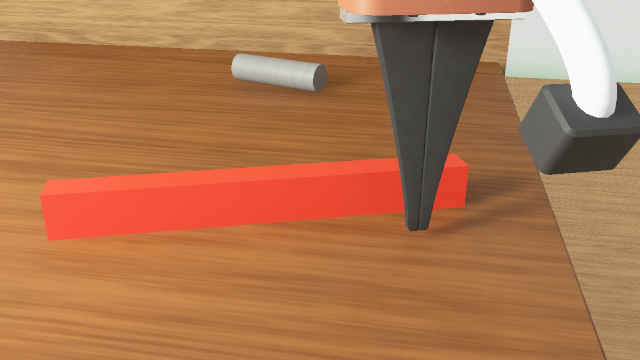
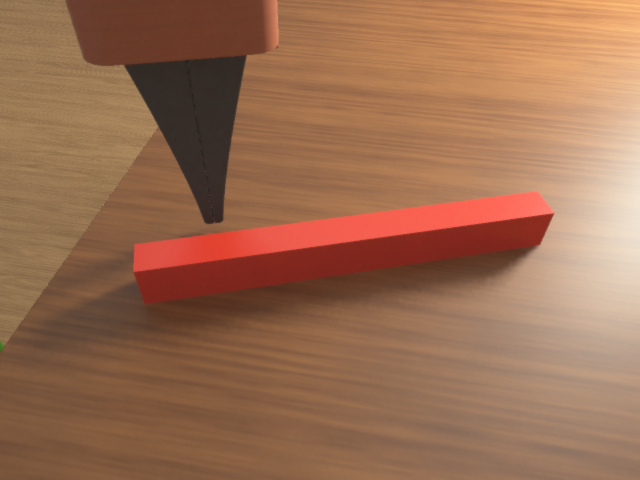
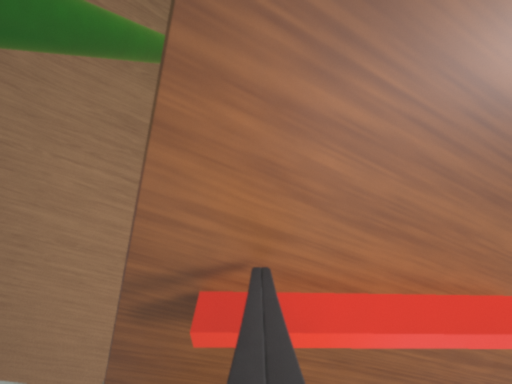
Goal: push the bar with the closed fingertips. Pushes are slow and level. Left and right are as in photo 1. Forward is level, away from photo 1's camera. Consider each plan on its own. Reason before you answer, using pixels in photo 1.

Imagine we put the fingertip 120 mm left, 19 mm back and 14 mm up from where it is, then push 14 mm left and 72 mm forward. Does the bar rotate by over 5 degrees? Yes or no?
Center of mass: (266, 194)
Path: (203, 221) to (201, 170)
Looking along the push, its line passes 39 mm left of the center of mass.
Pushing on the left turns it clockwise.
Answer: Yes

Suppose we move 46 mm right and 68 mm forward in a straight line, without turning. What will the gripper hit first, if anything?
Path of the gripper's tip: (416, 228) to (469, 183)
Height above the table: 6 mm to 6 mm
After 48 mm, a finger hits the bar at (463, 166).
Answer: The bar

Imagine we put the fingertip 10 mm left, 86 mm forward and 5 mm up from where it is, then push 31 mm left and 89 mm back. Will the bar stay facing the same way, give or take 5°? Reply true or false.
Center of mass: (266, 194)
Path: (385, 166) to (347, 223)
Looking along the push, its line passes 58 mm left of the center of mass.
Pushing on the left turns it clockwise.
Answer: false
